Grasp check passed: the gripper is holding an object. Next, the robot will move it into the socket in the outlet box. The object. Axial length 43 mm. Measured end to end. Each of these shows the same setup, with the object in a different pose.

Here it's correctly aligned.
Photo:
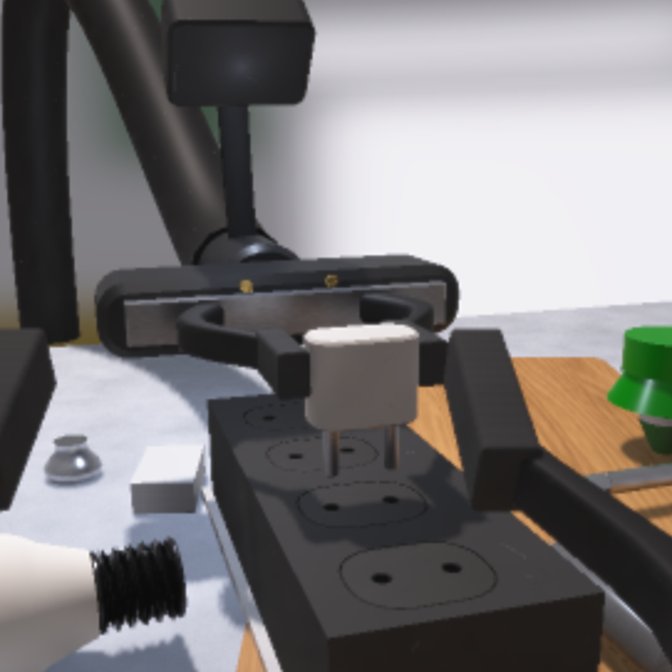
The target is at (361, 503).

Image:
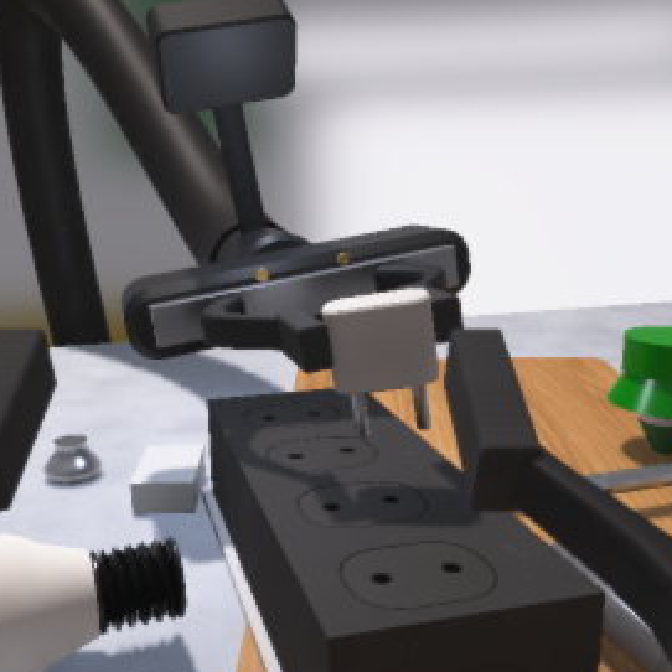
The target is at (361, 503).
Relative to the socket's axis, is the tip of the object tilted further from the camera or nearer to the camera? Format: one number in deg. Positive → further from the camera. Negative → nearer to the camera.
1
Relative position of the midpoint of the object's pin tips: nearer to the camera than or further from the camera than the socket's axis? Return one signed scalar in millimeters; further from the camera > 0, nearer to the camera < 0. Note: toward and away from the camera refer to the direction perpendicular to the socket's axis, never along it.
14.3
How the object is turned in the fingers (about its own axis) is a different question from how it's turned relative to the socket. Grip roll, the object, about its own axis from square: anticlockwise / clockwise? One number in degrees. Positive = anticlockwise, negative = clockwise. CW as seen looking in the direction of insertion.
-18
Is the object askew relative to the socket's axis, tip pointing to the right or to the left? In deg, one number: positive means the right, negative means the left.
8
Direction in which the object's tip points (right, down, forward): [0.16, 0.95, 0.26]

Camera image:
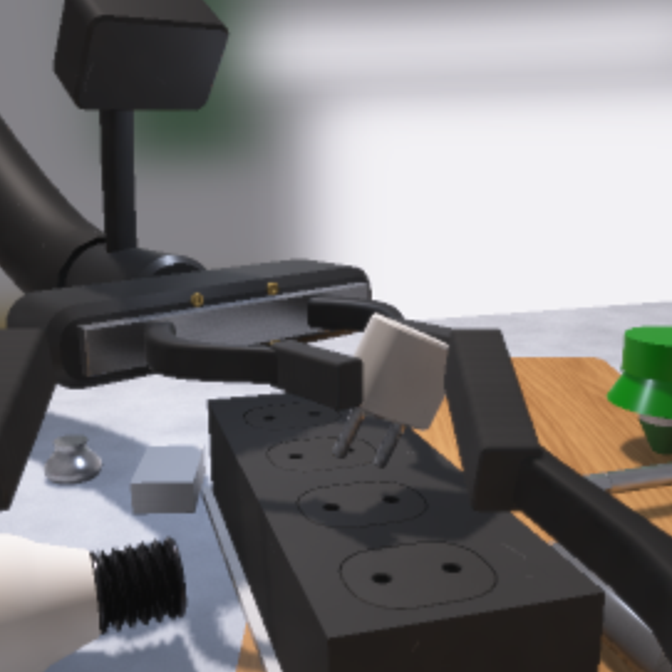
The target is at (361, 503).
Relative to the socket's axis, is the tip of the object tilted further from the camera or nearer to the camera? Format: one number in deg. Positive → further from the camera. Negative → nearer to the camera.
-9
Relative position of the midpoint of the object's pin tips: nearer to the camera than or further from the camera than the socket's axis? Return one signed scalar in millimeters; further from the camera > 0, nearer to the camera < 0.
2.4
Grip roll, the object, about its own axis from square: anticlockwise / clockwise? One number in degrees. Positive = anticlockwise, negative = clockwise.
-3
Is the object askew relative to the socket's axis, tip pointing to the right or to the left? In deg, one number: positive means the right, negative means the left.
-25
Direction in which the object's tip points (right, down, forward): [-0.42, 0.90, 0.13]

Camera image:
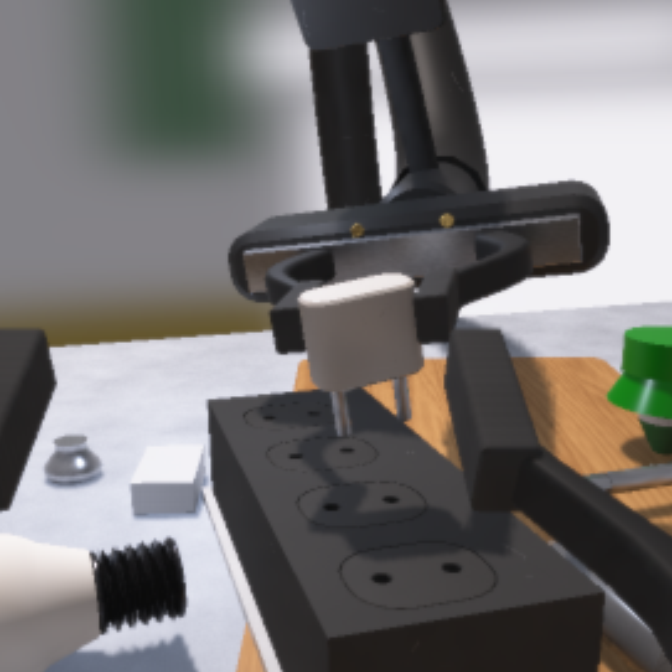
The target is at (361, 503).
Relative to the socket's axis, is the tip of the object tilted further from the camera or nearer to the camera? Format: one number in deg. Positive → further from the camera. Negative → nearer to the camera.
4
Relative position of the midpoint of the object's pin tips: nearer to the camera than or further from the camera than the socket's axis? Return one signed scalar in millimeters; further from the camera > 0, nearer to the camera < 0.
0.7
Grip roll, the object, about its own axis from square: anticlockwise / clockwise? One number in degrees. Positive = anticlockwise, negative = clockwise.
30
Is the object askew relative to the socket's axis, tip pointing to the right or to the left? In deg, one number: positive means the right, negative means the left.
8
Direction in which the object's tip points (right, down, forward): [0.16, 0.94, 0.31]
